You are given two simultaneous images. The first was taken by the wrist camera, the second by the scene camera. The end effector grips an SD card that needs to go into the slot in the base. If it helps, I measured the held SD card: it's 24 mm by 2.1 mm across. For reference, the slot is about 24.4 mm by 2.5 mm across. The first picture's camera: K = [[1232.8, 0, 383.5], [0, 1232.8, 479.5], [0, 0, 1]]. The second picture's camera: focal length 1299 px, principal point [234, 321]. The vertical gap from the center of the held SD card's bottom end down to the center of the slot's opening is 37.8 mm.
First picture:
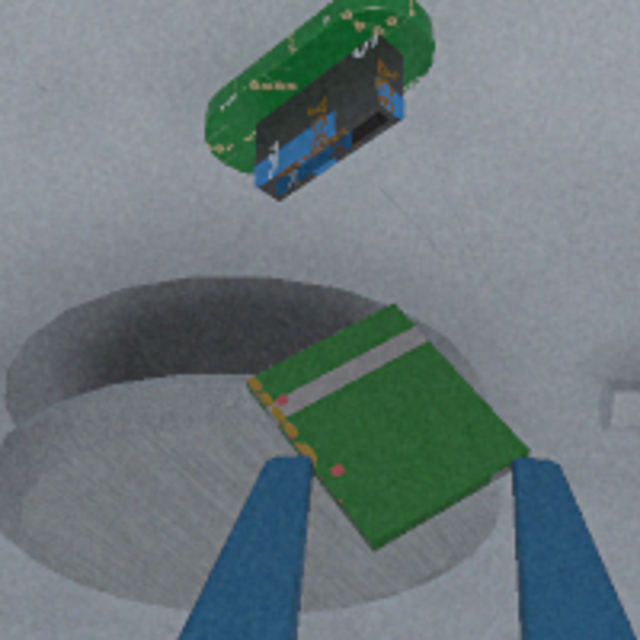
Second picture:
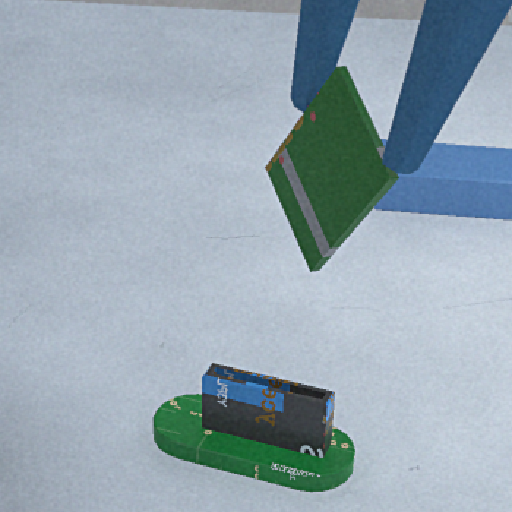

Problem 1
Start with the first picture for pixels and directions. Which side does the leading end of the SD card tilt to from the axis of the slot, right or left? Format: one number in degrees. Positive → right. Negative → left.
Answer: -31
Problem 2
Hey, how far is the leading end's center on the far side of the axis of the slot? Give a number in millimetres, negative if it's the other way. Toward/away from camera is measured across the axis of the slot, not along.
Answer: -3.7
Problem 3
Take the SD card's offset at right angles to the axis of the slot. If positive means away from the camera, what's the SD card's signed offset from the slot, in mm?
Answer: -3.7 mm
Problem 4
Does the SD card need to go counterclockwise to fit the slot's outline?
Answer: Yes
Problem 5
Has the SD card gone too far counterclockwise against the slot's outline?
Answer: No
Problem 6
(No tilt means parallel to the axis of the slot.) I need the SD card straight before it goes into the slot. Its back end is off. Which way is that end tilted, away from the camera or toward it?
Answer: Toward the camera.
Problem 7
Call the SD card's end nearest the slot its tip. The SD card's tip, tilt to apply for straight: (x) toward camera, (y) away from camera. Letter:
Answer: x
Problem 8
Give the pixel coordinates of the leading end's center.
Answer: [321, 345]
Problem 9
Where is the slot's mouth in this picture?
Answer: [326, 155]
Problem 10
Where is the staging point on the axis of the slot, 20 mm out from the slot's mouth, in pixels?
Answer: [326, 258]
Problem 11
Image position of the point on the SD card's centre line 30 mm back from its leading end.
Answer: [444, 490]
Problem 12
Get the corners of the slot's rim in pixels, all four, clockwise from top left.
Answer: [267, 187], [378, 111], [390, 120], [279, 195]
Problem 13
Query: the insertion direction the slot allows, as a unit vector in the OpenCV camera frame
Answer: [-0.02, -0.89, 0.46]
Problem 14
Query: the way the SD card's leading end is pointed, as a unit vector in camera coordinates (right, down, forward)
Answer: [-0.54, -0.67, 0.51]
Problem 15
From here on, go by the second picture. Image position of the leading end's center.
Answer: [291, 218]
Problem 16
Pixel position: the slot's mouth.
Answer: [268, 382]
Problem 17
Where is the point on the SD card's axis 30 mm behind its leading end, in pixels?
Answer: [362, 127]
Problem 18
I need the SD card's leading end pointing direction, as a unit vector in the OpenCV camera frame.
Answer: [-0.38, 0.47, 0.79]
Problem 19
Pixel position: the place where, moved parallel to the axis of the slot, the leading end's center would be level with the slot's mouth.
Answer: [283, 377]
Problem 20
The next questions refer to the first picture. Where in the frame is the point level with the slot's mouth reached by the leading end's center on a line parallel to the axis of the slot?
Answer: [322, 138]
